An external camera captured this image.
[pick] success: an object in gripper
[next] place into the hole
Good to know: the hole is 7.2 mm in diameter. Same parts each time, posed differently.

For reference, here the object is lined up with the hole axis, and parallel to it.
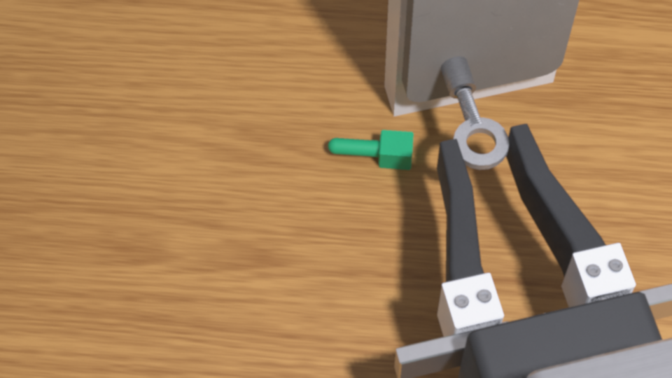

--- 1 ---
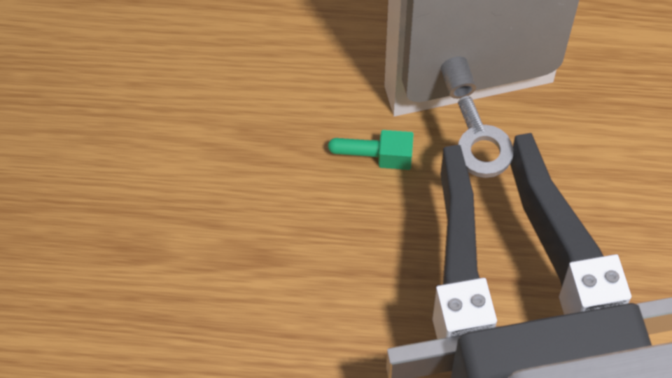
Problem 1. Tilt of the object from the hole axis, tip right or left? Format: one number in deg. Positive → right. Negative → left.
-3
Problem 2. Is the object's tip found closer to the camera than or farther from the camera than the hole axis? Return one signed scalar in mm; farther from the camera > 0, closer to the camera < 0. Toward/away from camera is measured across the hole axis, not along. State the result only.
1.5
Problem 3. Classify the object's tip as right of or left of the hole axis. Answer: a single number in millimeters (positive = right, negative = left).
-0.5
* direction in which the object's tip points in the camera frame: [-0.29, -0.86, 0.42]

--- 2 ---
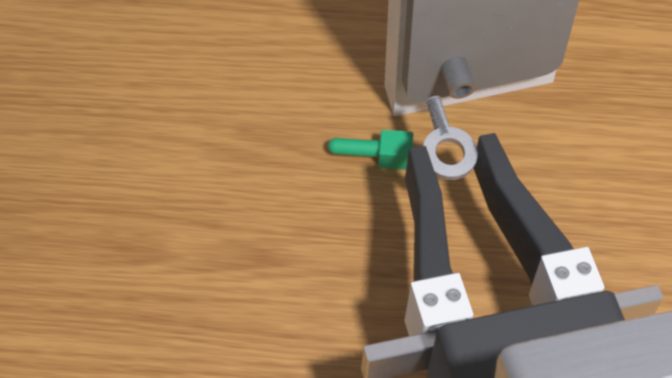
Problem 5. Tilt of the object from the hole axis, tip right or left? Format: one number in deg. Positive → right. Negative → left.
2
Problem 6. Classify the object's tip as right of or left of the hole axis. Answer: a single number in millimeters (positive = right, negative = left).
-11.6
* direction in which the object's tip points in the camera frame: [-0.23, -0.90, 0.37]

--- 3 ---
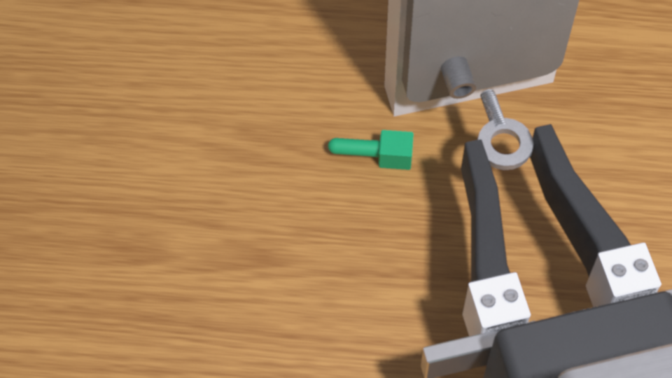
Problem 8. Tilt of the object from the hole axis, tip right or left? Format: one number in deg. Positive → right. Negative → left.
0
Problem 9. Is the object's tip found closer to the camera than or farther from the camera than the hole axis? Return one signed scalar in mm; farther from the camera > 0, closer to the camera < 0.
5.0
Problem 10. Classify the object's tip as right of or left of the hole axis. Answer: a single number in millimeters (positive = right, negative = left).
8.4
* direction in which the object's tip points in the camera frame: [-0.24, -0.86, 0.45]
